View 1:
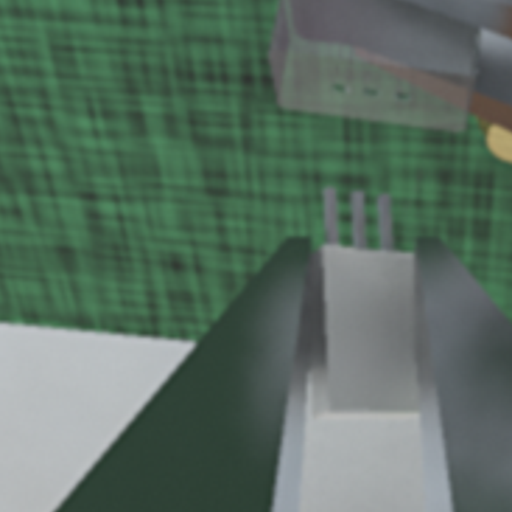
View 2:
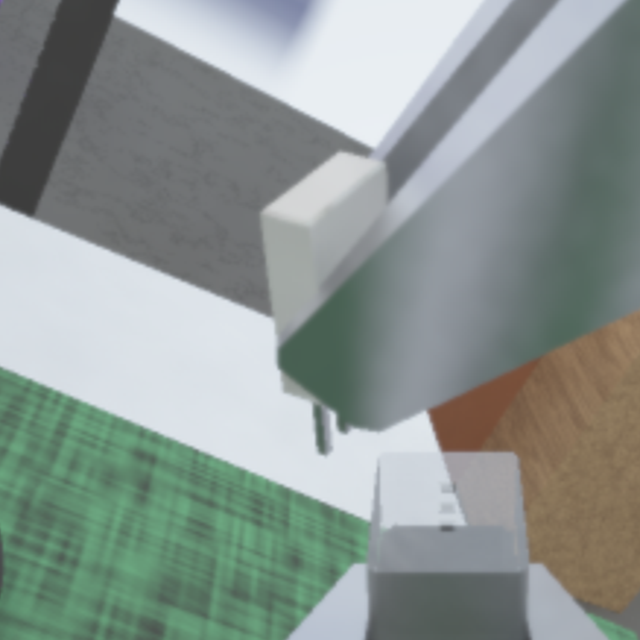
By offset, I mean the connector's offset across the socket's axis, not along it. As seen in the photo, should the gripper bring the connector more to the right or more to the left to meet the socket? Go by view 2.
It should bring it more to the right.

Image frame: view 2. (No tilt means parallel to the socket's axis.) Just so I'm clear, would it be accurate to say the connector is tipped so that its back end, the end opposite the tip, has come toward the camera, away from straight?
Yes

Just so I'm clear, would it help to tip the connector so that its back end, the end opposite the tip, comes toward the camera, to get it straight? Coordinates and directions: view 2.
No

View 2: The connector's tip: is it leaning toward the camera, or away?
away

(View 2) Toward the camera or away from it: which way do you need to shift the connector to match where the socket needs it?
Toward

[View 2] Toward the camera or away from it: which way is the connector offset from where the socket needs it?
Away

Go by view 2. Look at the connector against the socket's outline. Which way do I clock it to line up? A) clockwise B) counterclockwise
B

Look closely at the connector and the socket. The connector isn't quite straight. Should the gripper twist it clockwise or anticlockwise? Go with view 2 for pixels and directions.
anticlockwise

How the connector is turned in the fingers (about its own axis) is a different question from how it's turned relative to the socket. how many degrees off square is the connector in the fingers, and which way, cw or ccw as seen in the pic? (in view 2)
27° cw
